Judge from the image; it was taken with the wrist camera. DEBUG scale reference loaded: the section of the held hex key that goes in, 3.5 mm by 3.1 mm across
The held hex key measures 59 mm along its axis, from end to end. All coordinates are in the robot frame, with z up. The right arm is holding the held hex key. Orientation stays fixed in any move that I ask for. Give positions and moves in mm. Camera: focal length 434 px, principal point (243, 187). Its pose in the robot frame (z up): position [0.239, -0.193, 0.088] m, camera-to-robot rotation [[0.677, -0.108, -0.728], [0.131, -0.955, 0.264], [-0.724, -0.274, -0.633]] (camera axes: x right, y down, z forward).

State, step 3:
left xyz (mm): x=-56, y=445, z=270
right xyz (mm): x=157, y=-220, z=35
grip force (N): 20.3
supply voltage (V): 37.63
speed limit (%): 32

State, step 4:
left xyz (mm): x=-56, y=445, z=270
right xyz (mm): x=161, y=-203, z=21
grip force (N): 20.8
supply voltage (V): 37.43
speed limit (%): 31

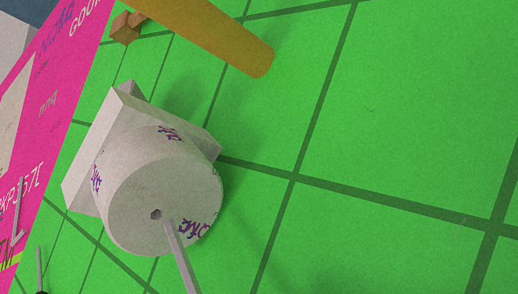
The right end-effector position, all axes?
x=161, y=-203, z=21
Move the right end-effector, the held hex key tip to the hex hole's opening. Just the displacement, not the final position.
x=-3, y=2, z=3
